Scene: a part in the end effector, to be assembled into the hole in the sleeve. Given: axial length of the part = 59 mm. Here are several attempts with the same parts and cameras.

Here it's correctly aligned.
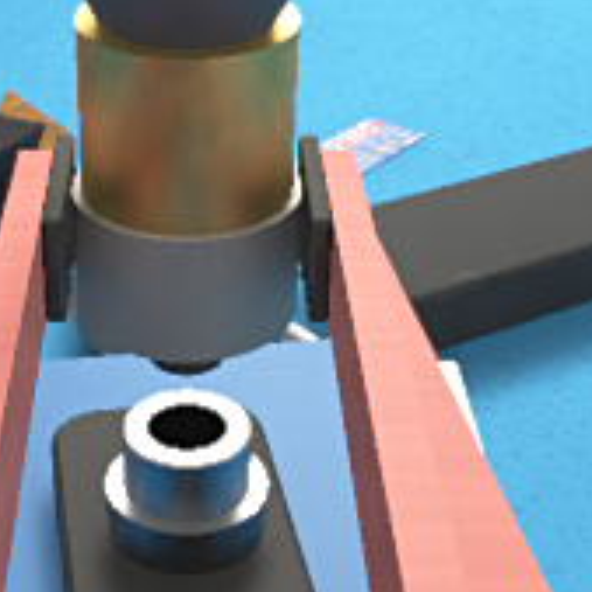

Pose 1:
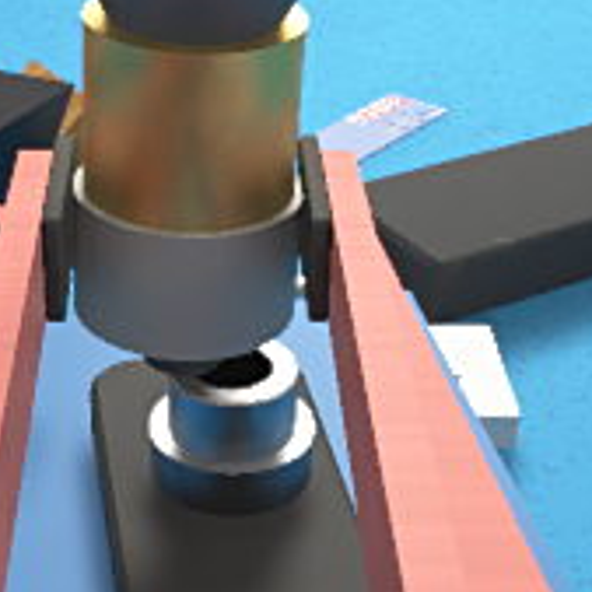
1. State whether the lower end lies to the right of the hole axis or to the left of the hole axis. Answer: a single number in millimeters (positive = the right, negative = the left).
-6.0

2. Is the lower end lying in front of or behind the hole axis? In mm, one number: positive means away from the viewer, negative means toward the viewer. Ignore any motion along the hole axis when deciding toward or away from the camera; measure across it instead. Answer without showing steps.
-1.4
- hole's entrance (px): [232, 366]
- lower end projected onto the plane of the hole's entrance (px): [181, 372]
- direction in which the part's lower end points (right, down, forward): [-0.03, 0.90, 0.44]

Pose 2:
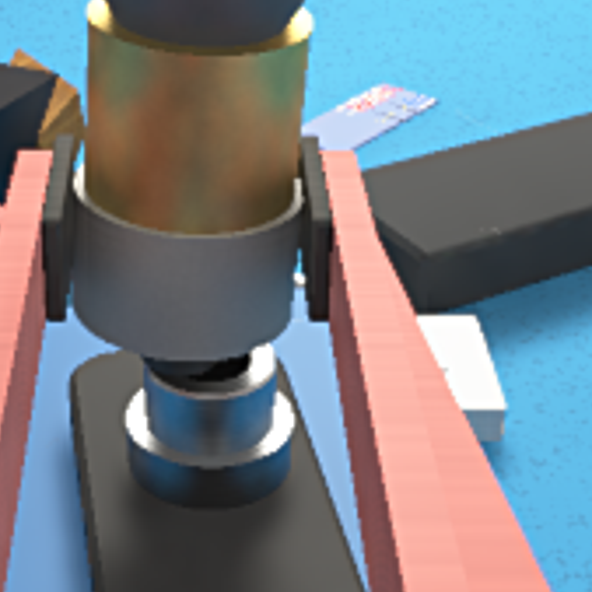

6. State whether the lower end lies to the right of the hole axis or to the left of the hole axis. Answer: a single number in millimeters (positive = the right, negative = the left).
-3.7

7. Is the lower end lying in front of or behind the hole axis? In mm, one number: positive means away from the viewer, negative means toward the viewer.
0.0
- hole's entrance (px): [210, 358]
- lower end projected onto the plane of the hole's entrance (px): [178, 358]
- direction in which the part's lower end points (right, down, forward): [-0.06, 0.90, 0.44]

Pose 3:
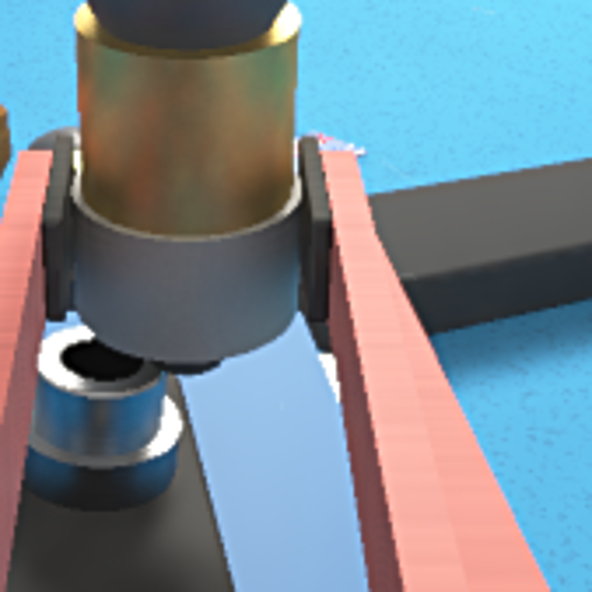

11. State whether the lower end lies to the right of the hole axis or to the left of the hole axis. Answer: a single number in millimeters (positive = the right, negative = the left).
9.9

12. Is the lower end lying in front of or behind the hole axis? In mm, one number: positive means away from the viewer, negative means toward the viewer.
1.4
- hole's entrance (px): [101, 358]
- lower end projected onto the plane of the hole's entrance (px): [186, 359]
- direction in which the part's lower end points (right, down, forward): [0.00, 0.89, 0.46]

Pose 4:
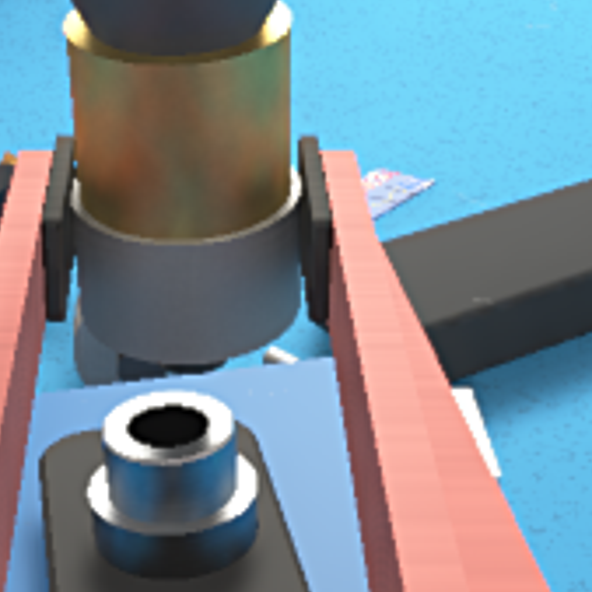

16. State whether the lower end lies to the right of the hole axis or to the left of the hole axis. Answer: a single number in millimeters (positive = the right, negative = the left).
3.5

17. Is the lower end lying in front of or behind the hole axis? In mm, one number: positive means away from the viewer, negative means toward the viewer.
4.9
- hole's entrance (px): [167, 425]
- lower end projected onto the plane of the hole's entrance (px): [196, 401]
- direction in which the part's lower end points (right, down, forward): [0.04, 0.88, 0.48]

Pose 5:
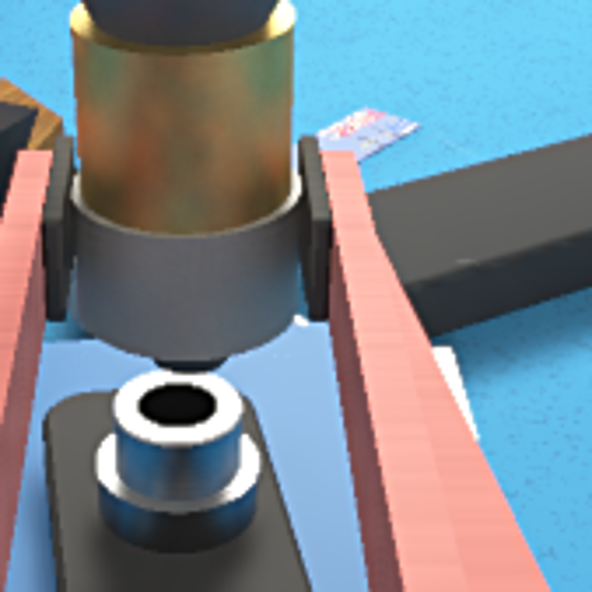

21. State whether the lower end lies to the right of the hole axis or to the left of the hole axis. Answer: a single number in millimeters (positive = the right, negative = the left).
1.5

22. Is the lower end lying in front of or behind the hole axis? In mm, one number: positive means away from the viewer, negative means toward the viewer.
-0.7
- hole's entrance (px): [177, 404]
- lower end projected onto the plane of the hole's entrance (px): [189, 408]
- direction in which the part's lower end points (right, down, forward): [0.02, 0.90, 0.44]

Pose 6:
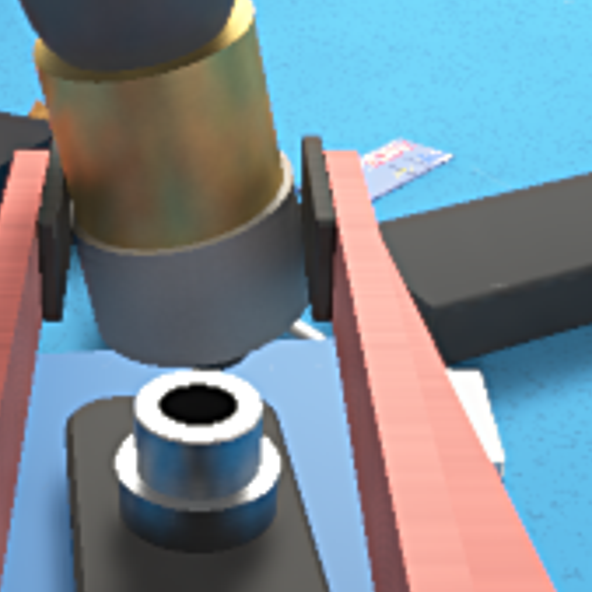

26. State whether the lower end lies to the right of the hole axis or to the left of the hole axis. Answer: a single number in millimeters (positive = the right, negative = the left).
2.0

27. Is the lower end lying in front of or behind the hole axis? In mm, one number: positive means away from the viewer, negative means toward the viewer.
0.0
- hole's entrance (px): [198, 404]
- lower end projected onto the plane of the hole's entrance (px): [214, 404]
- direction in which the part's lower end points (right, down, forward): [0.19, 0.84, 0.50]
